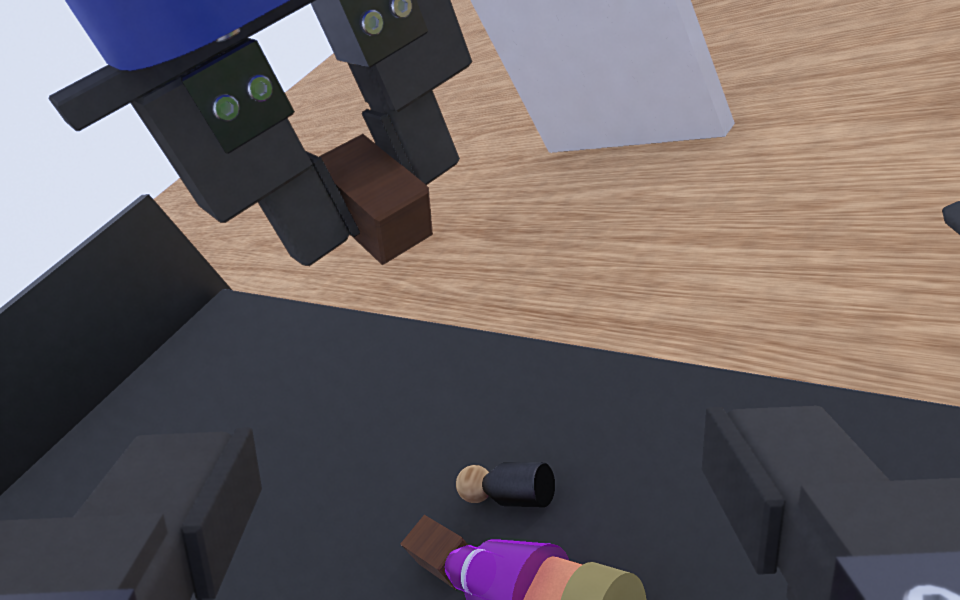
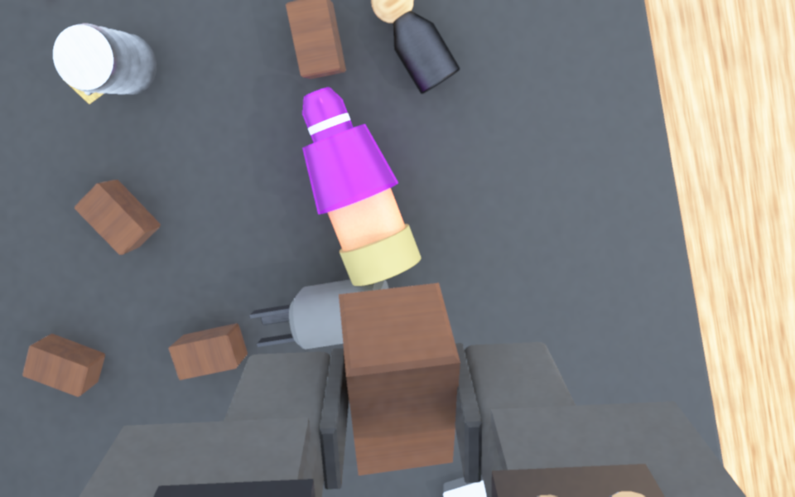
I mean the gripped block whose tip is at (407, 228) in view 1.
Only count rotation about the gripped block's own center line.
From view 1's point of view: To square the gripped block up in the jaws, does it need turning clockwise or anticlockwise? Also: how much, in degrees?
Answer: anticlockwise, 6.0°
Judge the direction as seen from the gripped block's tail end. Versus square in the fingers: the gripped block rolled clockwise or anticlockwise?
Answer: anticlockwise
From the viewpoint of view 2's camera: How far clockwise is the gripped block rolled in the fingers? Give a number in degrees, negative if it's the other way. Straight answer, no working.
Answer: -6.0
